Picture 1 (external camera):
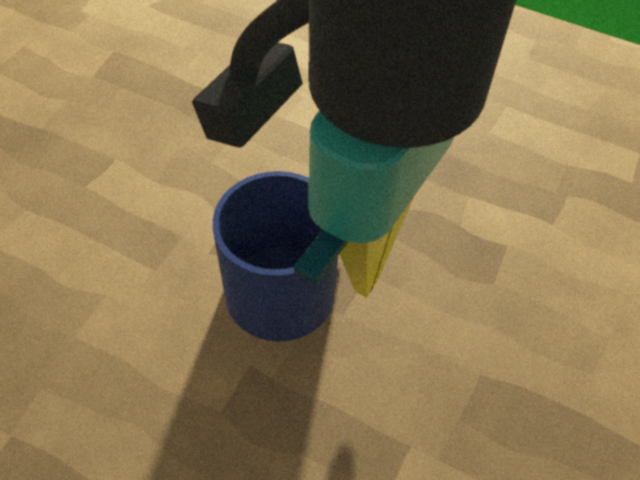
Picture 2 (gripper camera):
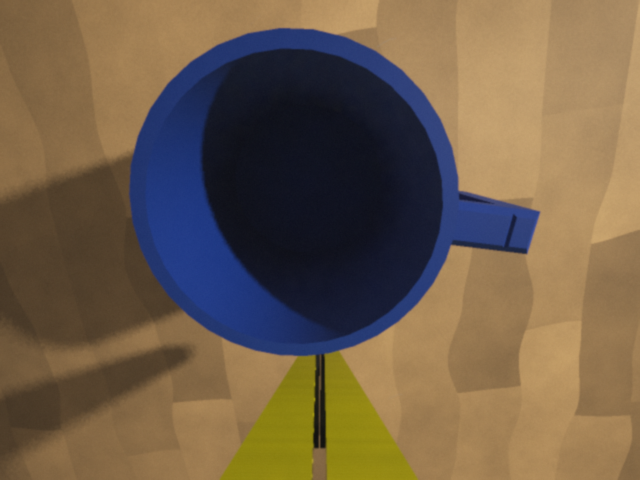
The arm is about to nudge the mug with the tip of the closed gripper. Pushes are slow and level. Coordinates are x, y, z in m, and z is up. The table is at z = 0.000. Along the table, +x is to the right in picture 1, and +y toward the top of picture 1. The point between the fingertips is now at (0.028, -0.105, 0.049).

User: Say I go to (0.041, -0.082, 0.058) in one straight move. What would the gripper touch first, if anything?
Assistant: Nothing
